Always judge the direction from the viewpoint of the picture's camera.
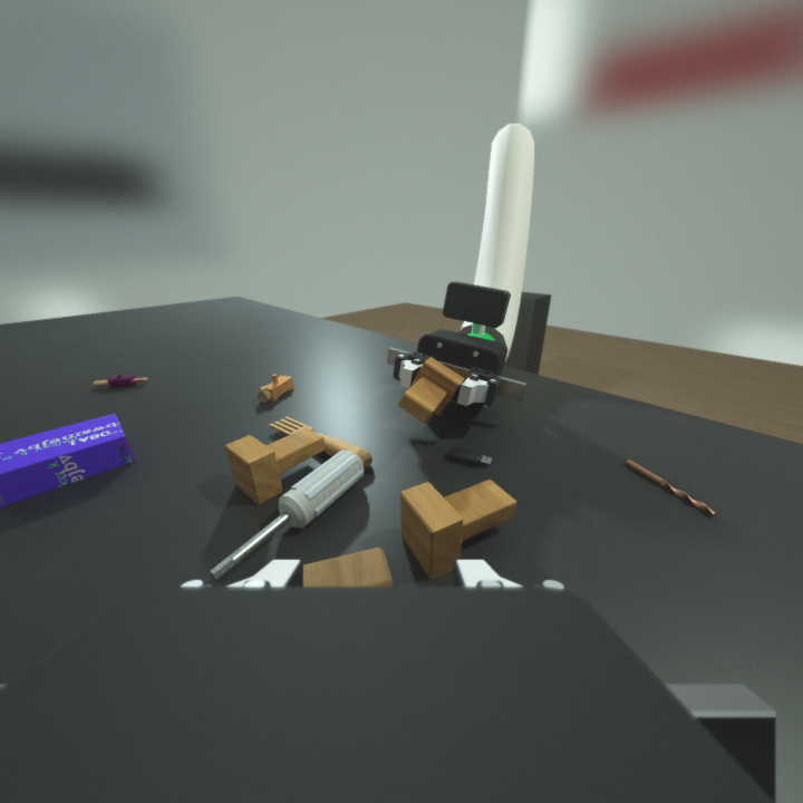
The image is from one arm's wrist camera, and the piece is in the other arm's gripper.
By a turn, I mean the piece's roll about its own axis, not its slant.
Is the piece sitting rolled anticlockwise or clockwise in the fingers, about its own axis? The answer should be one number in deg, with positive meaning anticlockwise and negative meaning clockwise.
-20
